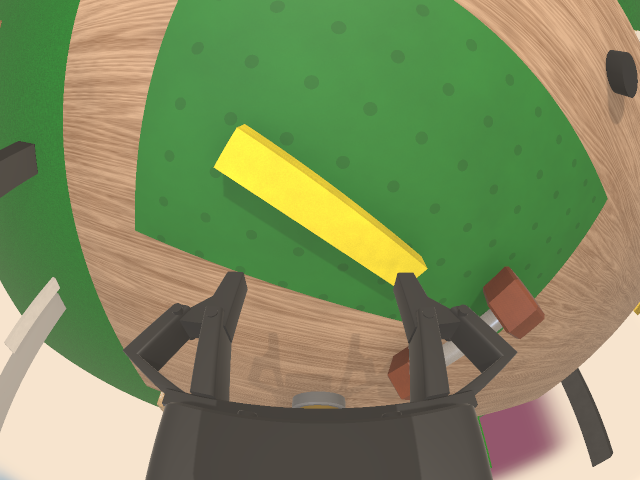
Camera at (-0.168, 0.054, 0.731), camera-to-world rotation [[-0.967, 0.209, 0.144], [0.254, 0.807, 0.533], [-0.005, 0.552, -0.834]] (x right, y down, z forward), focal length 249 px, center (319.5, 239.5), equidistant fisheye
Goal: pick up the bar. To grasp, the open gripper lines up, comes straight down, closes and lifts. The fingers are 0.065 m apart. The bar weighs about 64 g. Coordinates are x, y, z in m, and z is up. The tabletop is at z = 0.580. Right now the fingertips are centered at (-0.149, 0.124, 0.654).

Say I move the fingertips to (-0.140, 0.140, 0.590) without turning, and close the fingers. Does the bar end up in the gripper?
No

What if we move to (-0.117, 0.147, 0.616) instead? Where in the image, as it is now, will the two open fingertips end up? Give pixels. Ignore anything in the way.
(231, 274) and (332, 276)

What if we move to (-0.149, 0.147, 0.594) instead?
(281, 244) and (377, 245)

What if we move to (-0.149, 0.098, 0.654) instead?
(219, 232) and (390, 233)

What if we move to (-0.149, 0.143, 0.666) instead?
(258, 329) and (402, 328)
